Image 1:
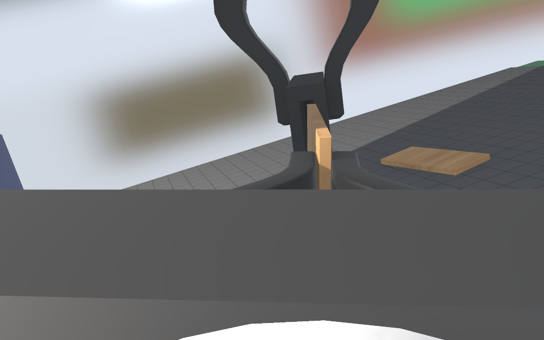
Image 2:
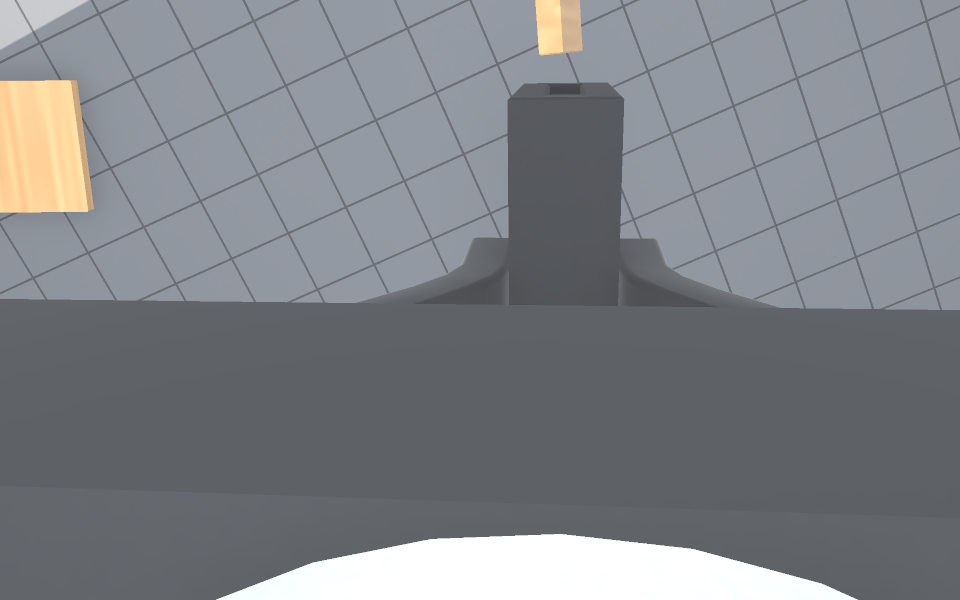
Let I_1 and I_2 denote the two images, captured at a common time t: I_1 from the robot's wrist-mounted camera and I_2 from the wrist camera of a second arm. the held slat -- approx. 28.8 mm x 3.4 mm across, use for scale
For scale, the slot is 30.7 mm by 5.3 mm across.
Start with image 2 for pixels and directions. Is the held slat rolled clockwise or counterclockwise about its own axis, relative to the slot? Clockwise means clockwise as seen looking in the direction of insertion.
clockwise
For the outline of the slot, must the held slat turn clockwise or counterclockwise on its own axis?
counterclockwise
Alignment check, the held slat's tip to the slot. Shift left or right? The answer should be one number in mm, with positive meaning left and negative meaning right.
0
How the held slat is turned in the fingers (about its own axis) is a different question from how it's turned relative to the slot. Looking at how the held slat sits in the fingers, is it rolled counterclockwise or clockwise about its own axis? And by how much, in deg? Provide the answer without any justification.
0°
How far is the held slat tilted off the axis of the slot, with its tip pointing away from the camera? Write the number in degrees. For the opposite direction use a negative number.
-1
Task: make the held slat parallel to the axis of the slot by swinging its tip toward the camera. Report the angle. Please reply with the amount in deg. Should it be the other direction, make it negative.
-1
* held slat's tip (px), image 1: (311, 139)
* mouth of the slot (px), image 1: (311, 137)
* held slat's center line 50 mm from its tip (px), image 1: (321, 173)
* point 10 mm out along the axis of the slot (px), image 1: (310, 142)
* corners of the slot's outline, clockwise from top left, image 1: (300, 102), (312, 100), (321, 172), (309, 174)
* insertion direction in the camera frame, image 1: [0.10, -0.26, 0.96]
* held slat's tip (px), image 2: (563, 53)
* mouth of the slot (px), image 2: (564, 88)
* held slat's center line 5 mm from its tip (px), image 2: (560, 20)
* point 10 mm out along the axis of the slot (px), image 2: (565, 23)
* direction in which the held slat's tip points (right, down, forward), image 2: [0.09, 0.96, 0.27]
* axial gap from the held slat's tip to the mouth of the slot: 5 mm
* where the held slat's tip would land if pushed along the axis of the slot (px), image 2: (562, 88)
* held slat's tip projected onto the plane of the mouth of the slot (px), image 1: (311, 137)
